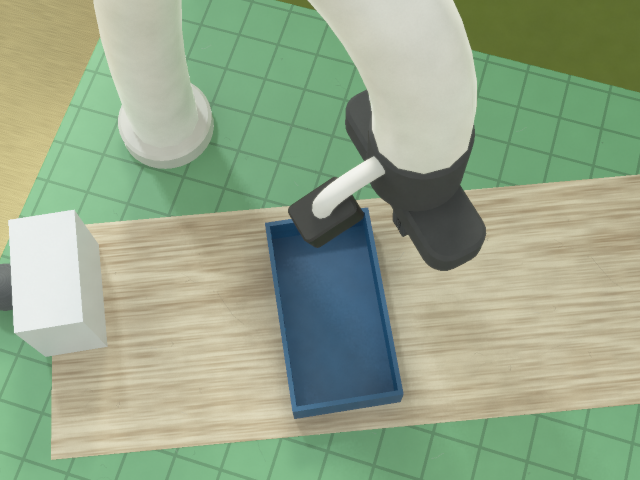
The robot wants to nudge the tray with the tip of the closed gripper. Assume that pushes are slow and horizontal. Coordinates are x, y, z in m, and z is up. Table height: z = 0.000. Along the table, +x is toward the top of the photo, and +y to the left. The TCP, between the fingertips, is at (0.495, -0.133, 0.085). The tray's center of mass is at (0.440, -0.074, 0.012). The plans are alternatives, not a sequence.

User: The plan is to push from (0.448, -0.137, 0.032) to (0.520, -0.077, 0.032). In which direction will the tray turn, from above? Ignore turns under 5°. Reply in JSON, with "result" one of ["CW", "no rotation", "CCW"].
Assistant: {"result": "CCW"}

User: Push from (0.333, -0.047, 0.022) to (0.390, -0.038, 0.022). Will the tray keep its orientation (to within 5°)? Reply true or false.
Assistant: false

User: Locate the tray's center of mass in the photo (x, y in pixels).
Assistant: (331, 313)

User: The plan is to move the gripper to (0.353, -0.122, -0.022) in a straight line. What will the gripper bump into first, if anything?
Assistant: The tray

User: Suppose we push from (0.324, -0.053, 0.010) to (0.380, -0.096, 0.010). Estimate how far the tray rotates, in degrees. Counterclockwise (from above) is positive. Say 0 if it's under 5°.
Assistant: 16

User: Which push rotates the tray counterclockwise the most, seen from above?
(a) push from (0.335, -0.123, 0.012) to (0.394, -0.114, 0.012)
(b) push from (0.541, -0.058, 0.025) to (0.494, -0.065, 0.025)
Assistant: (a)

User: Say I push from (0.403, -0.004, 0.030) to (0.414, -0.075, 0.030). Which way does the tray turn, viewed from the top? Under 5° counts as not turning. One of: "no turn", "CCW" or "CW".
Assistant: CCW

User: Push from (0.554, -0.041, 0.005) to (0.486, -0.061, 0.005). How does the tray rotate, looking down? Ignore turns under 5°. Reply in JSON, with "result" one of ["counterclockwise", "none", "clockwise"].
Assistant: {"result": "none"}
